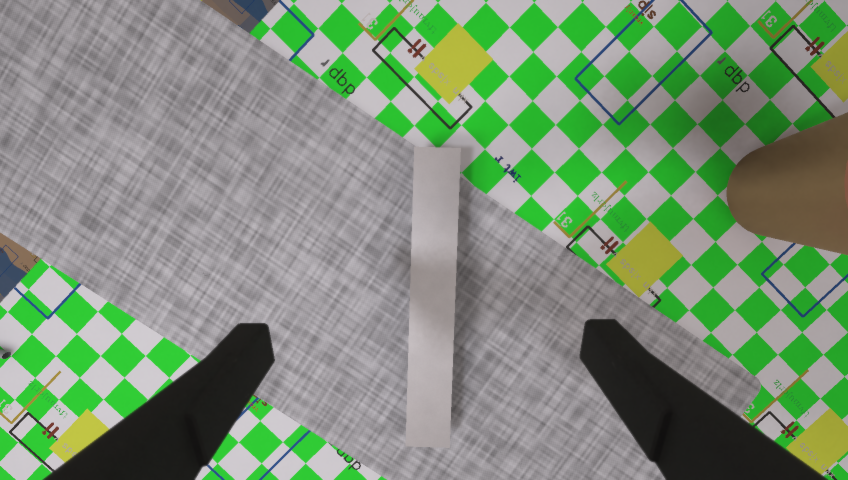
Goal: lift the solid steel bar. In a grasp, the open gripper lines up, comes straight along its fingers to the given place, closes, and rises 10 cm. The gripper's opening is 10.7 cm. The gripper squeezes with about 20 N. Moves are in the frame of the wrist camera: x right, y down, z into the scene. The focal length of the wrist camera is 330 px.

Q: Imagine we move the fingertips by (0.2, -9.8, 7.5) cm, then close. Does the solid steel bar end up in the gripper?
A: No.

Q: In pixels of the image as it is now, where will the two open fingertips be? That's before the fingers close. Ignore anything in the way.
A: (334, 130) and (522, 127)

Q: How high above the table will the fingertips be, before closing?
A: 3.9 cm
